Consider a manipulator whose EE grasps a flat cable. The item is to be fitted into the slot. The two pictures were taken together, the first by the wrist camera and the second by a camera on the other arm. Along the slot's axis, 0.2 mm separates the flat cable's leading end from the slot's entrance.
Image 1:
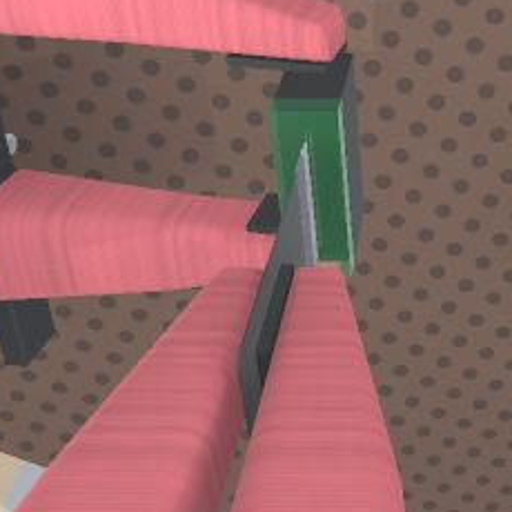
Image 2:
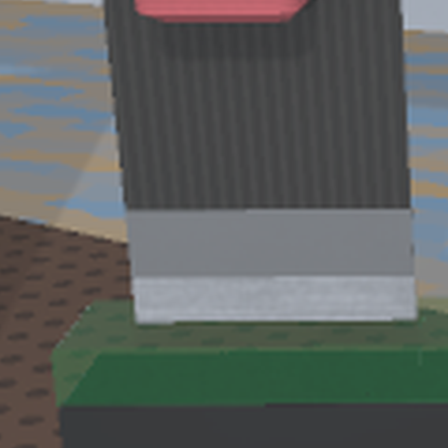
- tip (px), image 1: x=311, y=200
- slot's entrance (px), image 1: x=311, y=200
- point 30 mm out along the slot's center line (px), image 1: x=281, y=310
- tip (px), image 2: x=277, y=320
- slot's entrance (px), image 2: x=277, y=321
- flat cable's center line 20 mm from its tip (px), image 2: x=259, y=92
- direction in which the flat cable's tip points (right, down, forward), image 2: [0.00, 0.95, 0.32]
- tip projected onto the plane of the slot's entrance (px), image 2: x=277, y=321
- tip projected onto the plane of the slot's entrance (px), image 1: x=311, y=200

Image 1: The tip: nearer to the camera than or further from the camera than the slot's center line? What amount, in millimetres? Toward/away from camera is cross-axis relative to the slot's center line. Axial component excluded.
0 mm

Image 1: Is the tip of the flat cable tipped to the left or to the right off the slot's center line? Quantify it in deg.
0°

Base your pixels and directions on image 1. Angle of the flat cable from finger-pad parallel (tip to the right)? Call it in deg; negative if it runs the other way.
0
